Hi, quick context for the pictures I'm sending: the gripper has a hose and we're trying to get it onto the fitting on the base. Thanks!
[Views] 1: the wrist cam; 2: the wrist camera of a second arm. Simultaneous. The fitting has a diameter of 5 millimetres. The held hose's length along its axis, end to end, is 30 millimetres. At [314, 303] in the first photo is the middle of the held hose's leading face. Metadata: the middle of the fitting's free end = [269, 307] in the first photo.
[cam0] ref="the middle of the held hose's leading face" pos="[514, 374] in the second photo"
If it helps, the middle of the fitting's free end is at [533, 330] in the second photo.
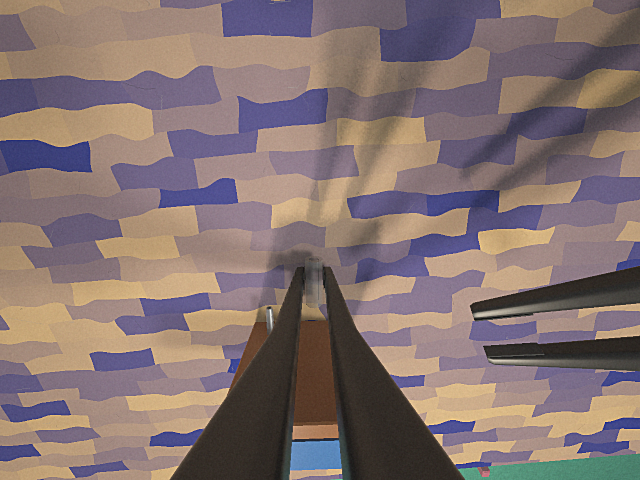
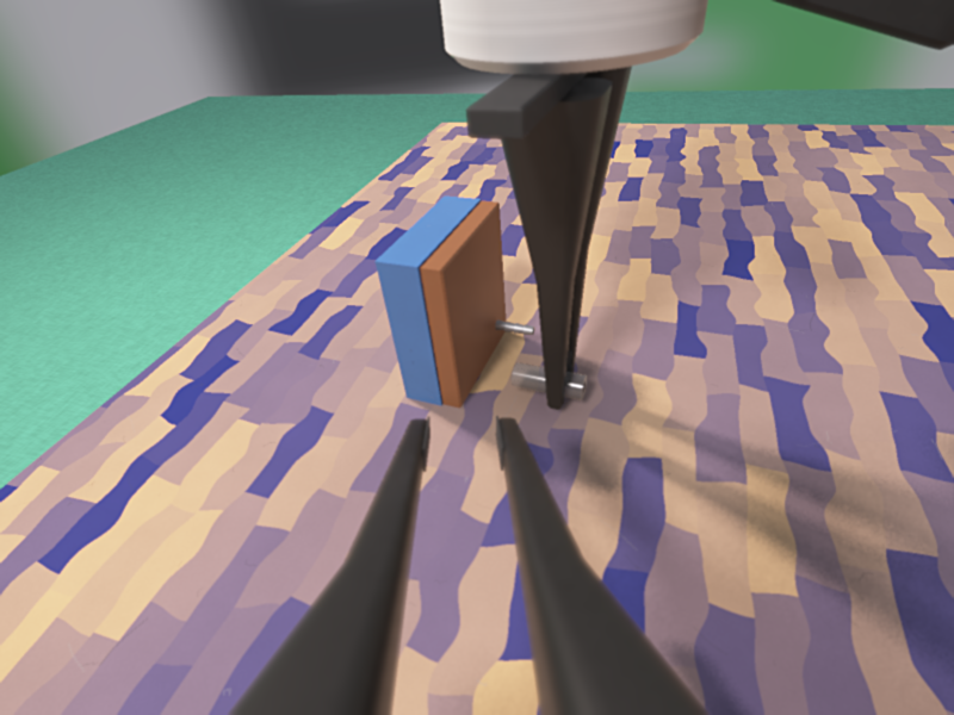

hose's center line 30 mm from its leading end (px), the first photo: [313, 259]
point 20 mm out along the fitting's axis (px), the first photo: [266, 278]
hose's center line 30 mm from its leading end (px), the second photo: [583, 387]
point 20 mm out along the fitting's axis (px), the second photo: [576, 338]
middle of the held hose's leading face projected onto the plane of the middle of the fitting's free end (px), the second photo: [514, 374]
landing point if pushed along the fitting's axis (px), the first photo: [314, 303]
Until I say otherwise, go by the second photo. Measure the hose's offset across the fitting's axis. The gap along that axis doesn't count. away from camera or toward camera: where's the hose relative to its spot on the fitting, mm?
toward camera, 18.7 mm
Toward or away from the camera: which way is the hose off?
Toward the camera
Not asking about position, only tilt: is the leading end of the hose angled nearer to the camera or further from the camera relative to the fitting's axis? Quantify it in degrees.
0.0 degrees
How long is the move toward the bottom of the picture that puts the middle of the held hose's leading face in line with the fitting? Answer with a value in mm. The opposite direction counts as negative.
-20.5
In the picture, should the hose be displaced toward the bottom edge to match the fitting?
No
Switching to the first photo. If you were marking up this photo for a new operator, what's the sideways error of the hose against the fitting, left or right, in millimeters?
Right, 27.7 mm
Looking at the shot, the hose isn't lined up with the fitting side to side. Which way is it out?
Right
